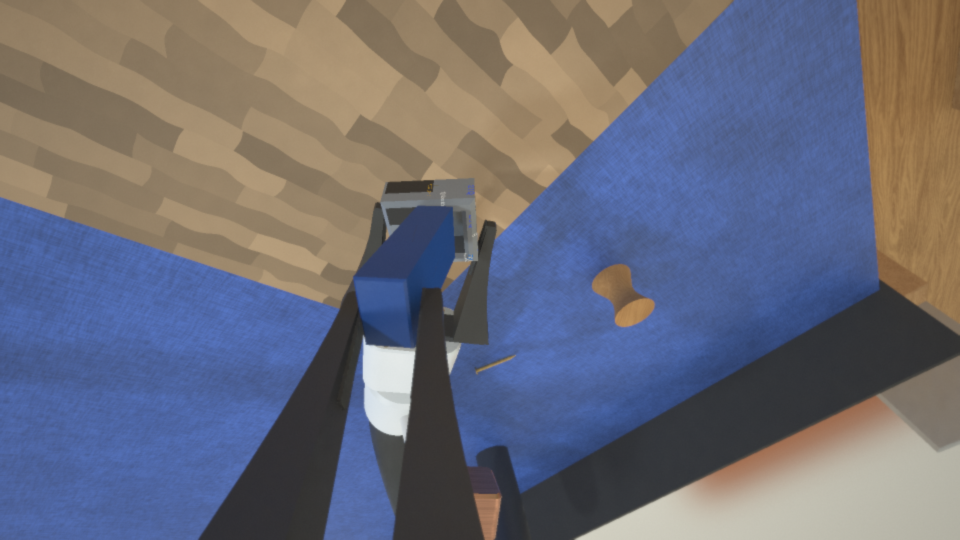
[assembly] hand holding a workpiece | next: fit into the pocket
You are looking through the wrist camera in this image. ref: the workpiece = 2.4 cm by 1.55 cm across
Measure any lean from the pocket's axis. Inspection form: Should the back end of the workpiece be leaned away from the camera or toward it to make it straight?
The back end should be leaned 17° away from the camera.
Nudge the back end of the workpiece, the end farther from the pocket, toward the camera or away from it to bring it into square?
Away from it
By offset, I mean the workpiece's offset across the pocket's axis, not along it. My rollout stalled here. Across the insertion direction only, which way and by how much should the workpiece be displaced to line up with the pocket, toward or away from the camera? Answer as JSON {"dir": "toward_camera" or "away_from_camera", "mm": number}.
{"dir": "away_from_camera", "mm": 7}
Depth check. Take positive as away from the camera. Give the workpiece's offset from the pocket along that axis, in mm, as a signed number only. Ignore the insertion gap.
-7
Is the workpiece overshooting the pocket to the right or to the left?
left
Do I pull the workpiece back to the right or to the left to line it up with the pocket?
right
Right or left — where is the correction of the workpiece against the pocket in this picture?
Right
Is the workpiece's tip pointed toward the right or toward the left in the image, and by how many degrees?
Toward the right, 11°
